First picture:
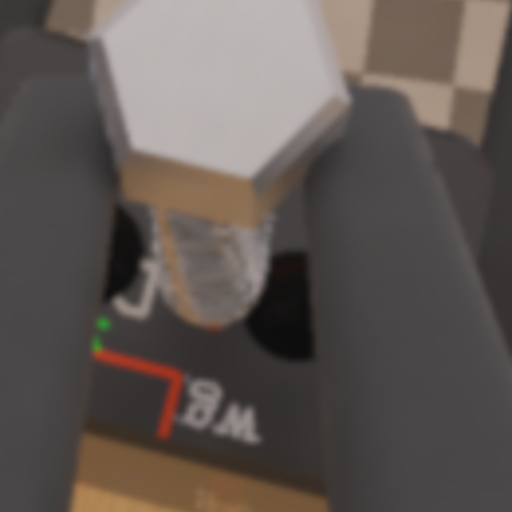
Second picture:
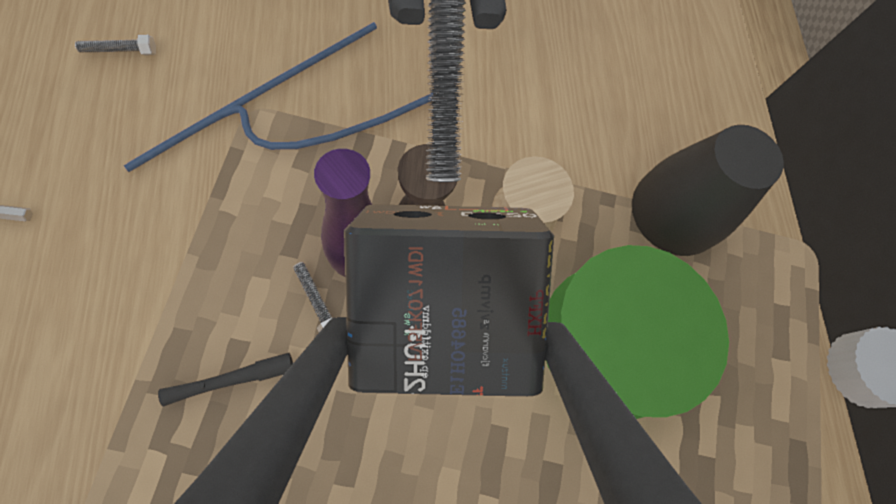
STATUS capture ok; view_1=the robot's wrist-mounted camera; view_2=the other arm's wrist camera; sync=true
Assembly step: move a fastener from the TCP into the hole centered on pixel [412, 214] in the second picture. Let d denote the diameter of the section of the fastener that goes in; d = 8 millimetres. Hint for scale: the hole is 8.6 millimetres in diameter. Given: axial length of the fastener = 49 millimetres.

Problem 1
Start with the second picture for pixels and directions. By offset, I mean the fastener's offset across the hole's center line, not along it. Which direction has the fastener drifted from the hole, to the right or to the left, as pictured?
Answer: It has drifted to the right.

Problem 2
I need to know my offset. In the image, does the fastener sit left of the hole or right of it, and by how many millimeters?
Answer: Right of it, 7 mm

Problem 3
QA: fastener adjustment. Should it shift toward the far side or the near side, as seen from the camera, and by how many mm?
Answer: Near side, 1 mm

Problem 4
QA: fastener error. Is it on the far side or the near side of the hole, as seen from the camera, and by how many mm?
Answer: Far side, 1 mm

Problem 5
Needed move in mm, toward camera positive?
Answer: 1 mm
